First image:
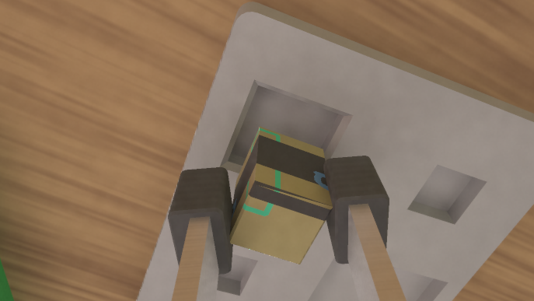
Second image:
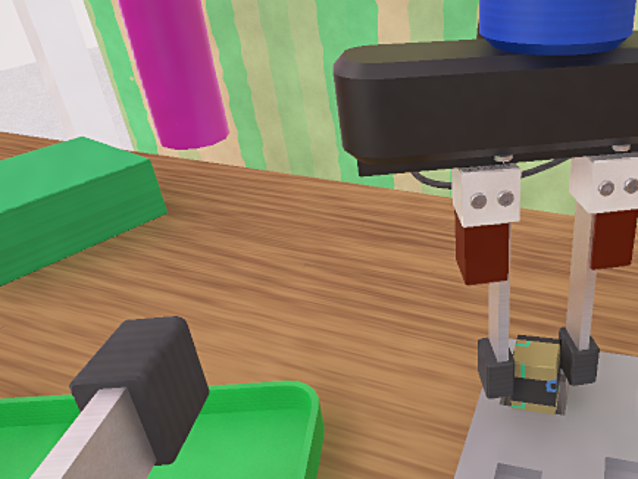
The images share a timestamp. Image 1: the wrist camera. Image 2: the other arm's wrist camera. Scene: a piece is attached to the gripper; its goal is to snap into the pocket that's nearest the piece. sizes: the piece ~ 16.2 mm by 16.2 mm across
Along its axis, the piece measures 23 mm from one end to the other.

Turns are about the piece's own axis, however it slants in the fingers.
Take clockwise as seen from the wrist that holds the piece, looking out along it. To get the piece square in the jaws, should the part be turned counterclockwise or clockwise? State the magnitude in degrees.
counterclockwise, 26°
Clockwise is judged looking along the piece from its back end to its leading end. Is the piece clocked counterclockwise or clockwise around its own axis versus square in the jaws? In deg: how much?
clockwise, 26°
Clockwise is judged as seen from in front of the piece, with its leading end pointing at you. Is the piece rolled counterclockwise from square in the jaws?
yes
